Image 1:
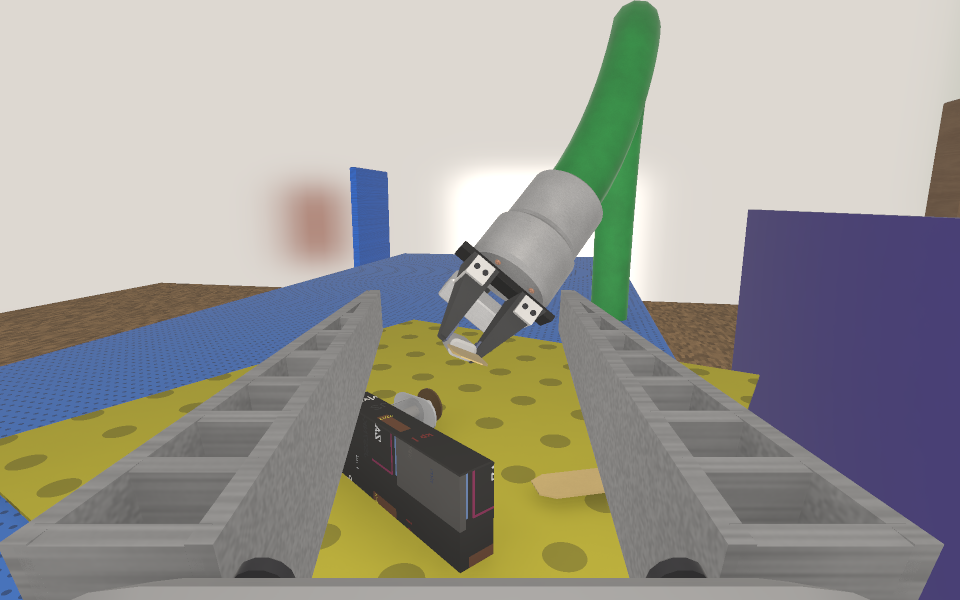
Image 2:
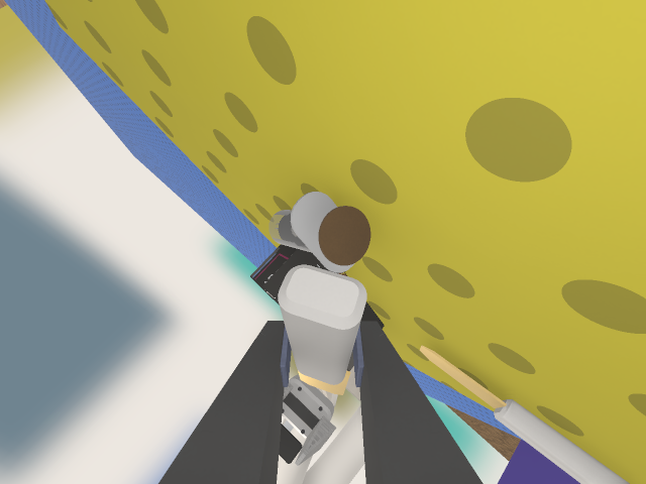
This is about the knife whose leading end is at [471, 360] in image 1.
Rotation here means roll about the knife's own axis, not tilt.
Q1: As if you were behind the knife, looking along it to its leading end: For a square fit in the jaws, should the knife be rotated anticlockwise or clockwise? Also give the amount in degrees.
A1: anticlockwise, 18°
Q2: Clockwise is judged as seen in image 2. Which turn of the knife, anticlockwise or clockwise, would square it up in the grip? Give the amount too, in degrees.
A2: anticlockwise, 18°
